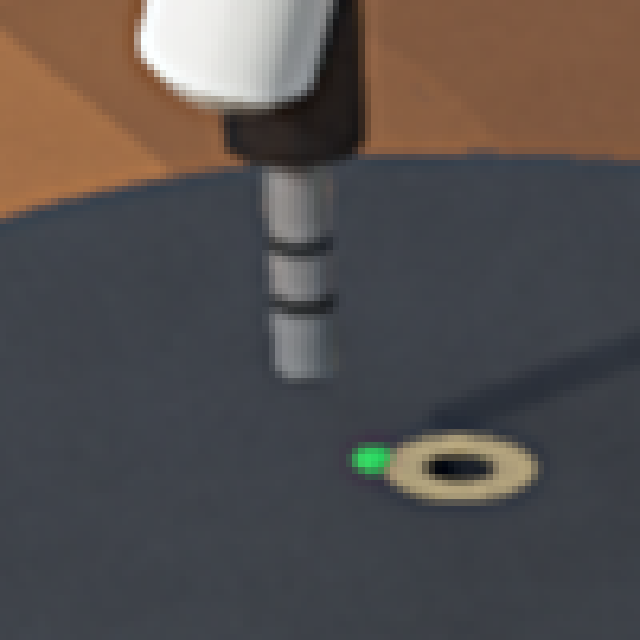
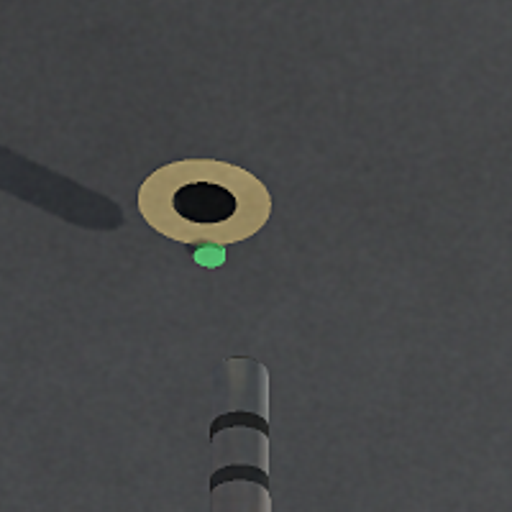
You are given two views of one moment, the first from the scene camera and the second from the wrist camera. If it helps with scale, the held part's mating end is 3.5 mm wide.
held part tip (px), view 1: (308, 372)
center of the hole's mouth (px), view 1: (459, 468)
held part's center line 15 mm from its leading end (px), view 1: (295, 121)
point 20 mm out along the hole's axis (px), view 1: (462, 132)
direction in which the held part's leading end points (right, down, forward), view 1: [-0.01, 0.87, 0.49]
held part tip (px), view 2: (239, 366)
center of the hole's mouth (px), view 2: (204, 202)
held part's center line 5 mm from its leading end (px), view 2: (239, 439)
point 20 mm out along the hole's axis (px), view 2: (181, 493)
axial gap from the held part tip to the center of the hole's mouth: 6.1 mm
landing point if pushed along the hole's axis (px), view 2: (244, 284)
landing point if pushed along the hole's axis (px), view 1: (308, 473)
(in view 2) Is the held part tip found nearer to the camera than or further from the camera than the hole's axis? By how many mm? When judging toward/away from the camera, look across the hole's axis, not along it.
further, 7.8 mm
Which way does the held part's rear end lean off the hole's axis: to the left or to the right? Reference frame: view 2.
right
